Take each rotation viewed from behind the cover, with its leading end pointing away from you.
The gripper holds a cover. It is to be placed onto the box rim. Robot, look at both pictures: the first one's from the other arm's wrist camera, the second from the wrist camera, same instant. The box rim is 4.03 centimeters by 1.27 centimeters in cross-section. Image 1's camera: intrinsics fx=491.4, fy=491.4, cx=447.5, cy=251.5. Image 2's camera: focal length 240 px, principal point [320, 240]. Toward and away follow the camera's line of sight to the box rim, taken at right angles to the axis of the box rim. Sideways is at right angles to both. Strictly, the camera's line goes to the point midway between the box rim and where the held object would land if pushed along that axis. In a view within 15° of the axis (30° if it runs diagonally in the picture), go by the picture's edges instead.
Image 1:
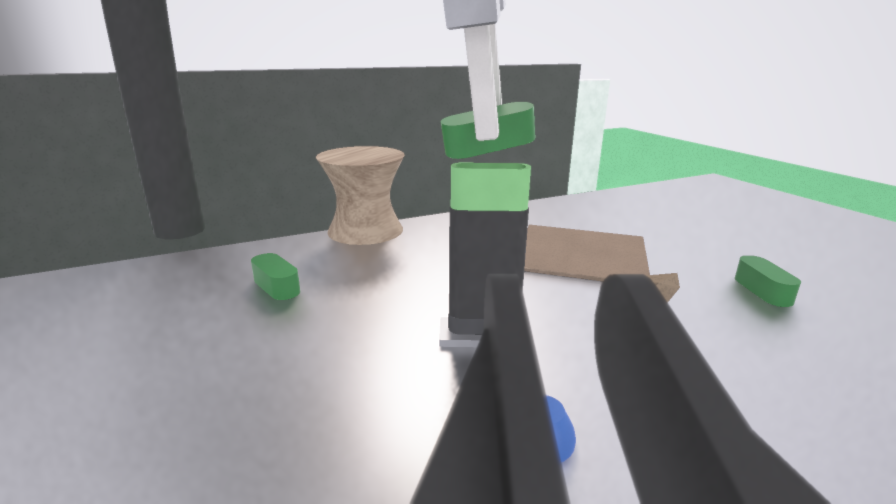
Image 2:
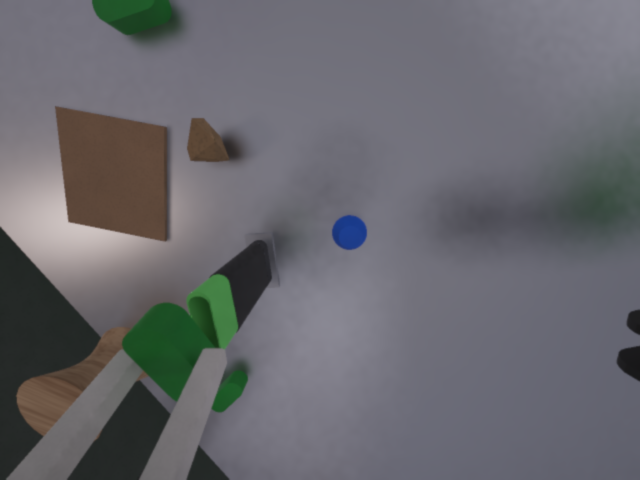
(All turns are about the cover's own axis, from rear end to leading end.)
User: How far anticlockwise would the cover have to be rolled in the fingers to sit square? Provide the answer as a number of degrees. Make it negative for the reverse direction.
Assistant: -24

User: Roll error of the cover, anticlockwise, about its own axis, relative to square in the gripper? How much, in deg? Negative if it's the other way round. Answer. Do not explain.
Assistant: 24
